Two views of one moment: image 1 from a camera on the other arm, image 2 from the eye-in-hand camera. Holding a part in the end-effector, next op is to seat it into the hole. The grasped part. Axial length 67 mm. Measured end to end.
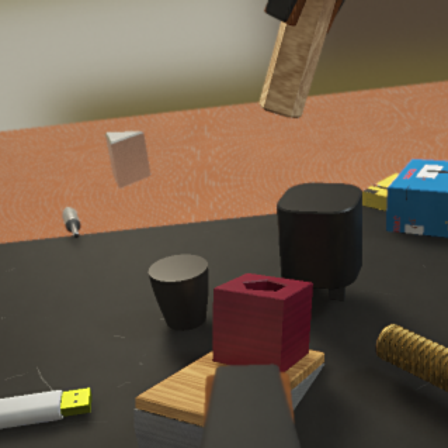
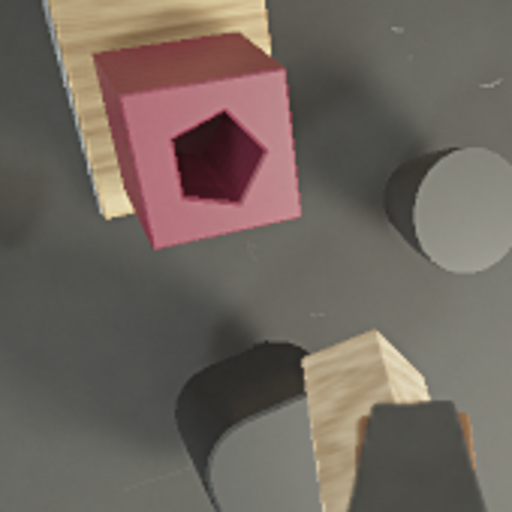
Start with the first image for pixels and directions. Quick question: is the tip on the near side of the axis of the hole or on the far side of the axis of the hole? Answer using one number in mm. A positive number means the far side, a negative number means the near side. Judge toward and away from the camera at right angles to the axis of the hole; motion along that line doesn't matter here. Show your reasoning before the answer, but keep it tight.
The first image: tip at [278, 113], hole at [264, 285]
The second image: tip at [357, 379], hole at [218, 161]
Let g be the gap along the axis, d the offset away from the first image's camera, and s the offset to the right in the first image
s ≈ 3.2 mm
In the first image it looks 68.0 mm out along the axis: 0.97 g + 0.26 d = 68.0
In the second image it looks 35.2 mm out along the axis: 0.39 g + 0.92 d - 0.06 s = 35.2
Solving: g = 67.5 mm, d = 9.9 mm
So: 9.9

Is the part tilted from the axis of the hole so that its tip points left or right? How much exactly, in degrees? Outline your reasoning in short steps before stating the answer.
Tip at [278, 113]
30 mm back along its center line: [301, 32]
If it were straight, that would be at [282, 30]
The difference has a component of 19.2 px right
At about 2.64 px/mm, that's 19.2 / 2.64 = 7.3 mm
Its tail end leans asin(7.3 / 30) = 14° that way, so its tip points left
So: left, 14°

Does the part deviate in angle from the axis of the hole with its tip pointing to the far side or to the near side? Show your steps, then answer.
If it were straight, the part would be seen about 89° from end-on
It's seen about 84° from end-on
Its tail end leans 89 - 84 = 5° to the near side, so its tip points to the far side
So: far side
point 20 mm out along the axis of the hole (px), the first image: [265, 237]
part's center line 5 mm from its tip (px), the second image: [362, 400]
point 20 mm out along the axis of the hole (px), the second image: [247, 198]
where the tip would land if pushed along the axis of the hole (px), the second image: [231, 208]
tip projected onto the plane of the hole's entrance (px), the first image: [271, 279]
